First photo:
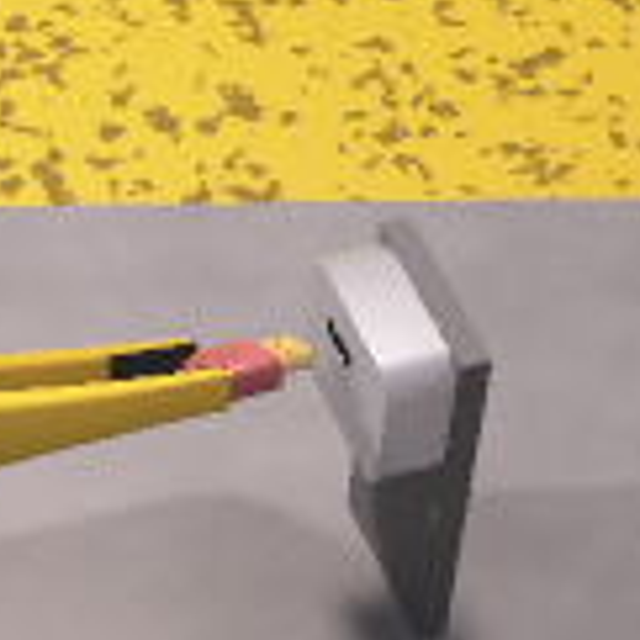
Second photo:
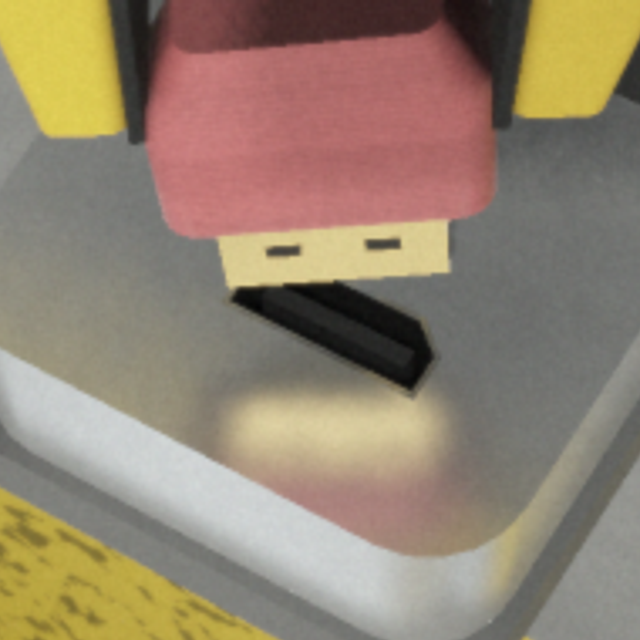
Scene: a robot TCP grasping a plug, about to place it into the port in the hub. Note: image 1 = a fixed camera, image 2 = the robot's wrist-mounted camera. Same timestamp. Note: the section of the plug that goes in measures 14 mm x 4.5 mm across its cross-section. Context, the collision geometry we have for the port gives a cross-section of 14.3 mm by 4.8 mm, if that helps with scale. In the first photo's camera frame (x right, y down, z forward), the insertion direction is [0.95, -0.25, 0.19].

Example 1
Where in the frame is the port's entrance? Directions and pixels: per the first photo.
(338, 342)
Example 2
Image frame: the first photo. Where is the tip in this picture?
(302, 352)
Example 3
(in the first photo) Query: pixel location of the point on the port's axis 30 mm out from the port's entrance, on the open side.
(213, 374)
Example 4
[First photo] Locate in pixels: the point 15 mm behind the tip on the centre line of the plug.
(241, 369)
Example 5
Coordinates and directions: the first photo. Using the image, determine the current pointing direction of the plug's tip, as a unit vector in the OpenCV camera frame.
[0.93, -0.27, 0.25]
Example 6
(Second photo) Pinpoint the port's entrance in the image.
(337, 317)
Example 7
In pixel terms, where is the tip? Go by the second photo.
(337, 251)
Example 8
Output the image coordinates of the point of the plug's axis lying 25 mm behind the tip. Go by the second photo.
(307, 17)
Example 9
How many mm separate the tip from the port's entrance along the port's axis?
8.9 mm
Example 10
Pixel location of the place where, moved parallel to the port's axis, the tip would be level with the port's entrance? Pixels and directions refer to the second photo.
(337, 317)
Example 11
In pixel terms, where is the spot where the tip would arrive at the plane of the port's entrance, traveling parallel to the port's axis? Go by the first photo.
(338, 342)
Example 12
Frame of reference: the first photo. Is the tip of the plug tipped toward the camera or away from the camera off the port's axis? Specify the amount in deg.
away, 4°
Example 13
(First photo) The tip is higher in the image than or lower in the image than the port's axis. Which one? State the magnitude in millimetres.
0.0 mm
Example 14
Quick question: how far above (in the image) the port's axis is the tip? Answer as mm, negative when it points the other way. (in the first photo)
0.0
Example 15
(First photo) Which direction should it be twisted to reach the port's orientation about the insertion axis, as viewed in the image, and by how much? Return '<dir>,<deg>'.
clockwise,31
